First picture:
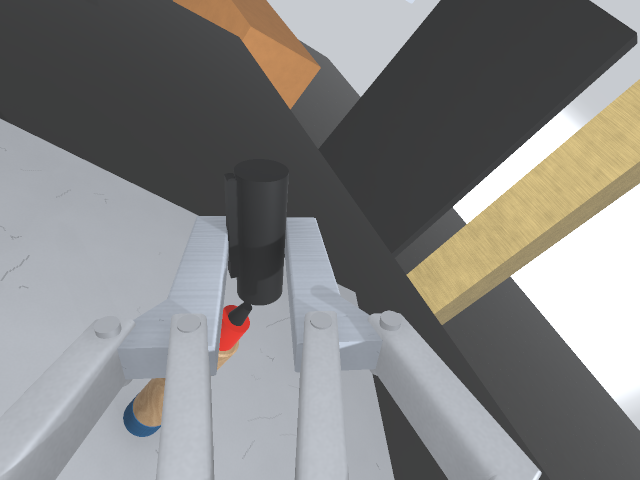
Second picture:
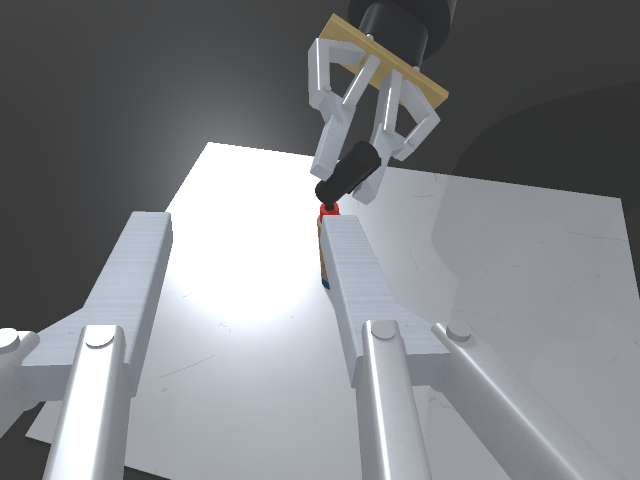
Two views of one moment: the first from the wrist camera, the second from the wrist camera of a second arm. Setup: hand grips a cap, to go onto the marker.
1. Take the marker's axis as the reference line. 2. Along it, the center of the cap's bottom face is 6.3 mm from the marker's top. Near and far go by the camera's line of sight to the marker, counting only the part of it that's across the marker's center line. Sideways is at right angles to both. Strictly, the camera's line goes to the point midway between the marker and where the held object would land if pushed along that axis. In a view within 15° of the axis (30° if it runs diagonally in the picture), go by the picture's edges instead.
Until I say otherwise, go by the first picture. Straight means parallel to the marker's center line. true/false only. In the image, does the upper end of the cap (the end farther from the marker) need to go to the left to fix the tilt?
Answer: false
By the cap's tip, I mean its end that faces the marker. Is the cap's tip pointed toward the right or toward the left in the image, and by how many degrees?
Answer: Toward the right, 31°
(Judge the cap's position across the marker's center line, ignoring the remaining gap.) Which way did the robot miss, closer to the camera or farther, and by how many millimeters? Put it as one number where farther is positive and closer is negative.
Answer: +2.2 mm
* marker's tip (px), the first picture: (247, 306)
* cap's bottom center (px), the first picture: (259, 290)
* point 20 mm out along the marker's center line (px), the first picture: (282, 268)
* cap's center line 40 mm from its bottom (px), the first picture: (261, 177)
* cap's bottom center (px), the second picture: (326, 193)
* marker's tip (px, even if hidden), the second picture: (328, 198)
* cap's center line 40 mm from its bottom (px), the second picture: (364, 156)
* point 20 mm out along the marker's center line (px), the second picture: (327, 172)
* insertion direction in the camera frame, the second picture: [0.05, 0.63, 0.78]
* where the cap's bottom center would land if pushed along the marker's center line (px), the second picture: (326, 201)
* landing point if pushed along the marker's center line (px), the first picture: (249, 301)
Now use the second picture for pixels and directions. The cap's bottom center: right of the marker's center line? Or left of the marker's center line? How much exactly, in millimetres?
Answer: left, 1.2 mm
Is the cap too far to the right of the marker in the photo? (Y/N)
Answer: N
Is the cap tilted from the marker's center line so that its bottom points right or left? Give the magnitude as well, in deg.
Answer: left, 29°
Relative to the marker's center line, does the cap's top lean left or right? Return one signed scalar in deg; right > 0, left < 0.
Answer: +29
